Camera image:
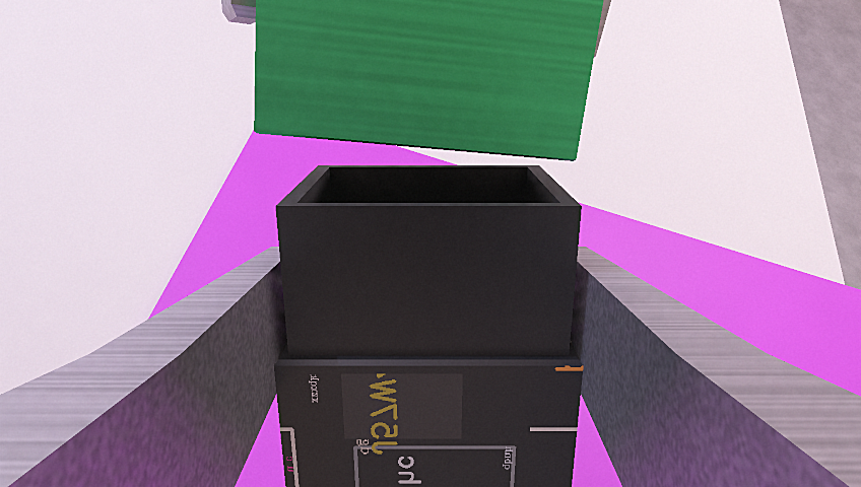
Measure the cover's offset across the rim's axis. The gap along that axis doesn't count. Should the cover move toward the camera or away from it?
toward
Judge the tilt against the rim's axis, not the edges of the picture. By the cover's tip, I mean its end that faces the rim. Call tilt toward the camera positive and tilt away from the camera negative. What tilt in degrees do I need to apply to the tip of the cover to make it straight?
-2°
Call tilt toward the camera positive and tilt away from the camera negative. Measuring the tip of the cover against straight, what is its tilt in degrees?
+2°
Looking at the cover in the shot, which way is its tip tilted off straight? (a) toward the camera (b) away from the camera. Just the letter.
a
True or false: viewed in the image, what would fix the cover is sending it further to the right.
True
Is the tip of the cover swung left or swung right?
It's swung left.
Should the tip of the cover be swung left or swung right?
It should be swung right.
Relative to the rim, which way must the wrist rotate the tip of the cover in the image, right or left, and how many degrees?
Right, 6 degrees
